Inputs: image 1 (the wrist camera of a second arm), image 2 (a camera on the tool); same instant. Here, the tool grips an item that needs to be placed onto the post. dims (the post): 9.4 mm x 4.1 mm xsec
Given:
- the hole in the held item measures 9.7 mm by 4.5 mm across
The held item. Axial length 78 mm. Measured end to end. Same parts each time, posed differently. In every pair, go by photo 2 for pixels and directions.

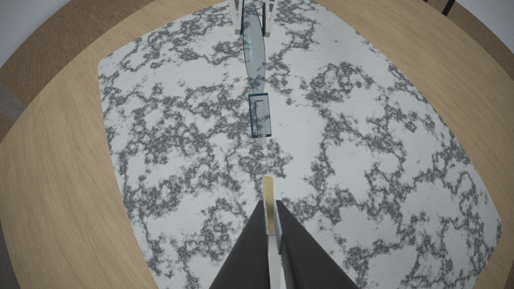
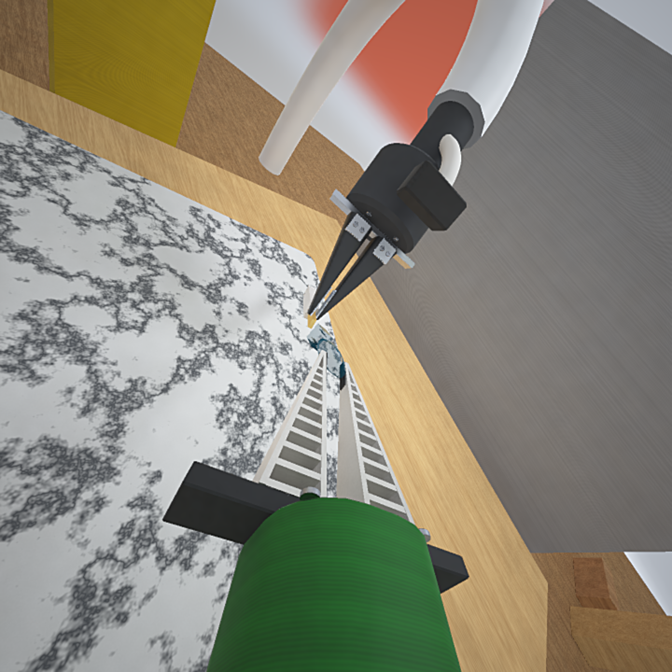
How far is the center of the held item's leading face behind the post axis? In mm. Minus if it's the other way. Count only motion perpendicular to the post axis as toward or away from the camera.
0

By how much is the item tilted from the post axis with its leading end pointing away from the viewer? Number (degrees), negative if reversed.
+4

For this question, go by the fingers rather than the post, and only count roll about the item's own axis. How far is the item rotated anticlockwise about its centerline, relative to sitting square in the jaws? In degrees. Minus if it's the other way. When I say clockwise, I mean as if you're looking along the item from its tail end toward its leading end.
-10

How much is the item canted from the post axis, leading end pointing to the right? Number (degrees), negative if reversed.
-8
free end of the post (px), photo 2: (312, 324)
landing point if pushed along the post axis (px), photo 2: (315, 324)

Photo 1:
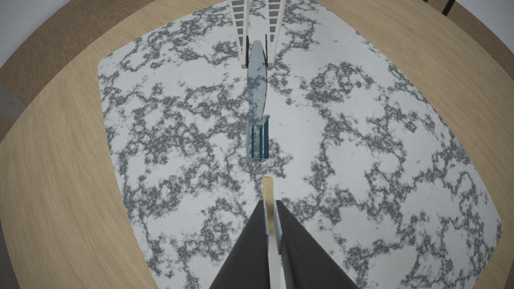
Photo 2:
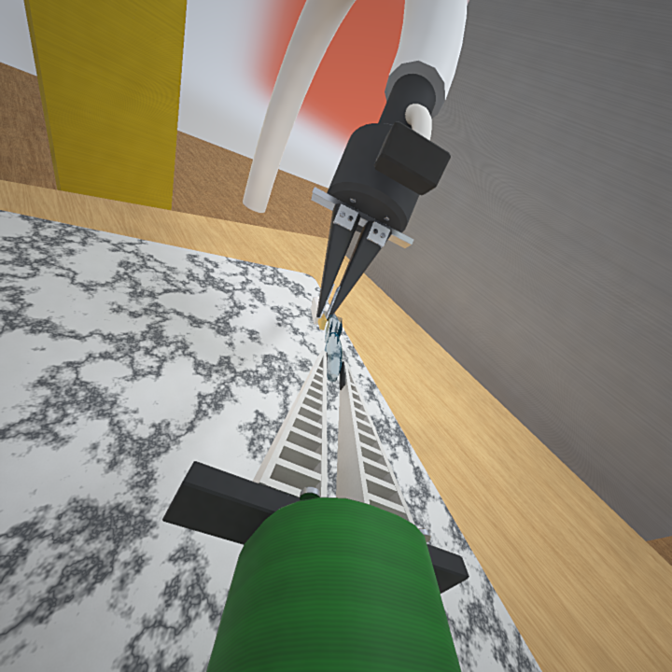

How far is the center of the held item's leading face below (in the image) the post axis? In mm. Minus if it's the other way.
-3

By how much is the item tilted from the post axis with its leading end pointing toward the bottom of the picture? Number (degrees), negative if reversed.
-11

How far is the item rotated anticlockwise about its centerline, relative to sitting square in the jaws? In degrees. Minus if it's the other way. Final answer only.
+14

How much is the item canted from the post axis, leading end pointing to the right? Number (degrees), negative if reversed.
+7
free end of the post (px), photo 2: (323, 325)
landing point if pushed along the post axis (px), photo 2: (332, 321)
